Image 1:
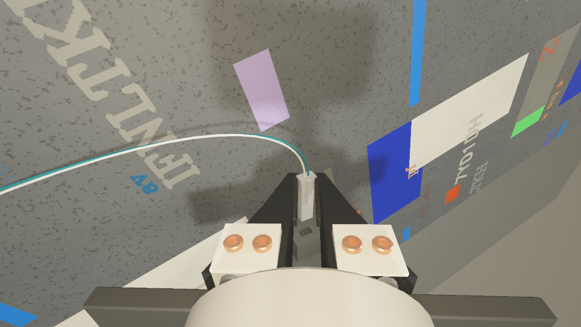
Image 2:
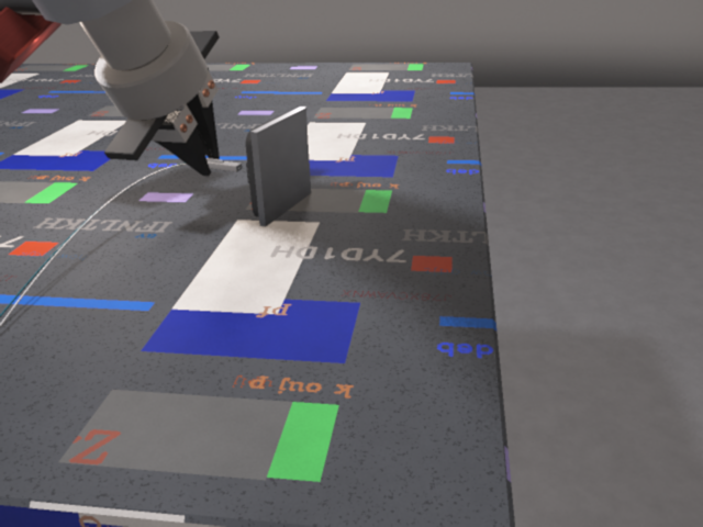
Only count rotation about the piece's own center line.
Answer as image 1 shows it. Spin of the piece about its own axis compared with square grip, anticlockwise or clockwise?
anticlockwise
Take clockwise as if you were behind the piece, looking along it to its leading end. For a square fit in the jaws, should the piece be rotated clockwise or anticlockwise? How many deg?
29° clockwise
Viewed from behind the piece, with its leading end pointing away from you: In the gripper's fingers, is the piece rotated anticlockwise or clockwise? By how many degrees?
29° anticlockwise
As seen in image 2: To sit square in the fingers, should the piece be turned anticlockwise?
yes
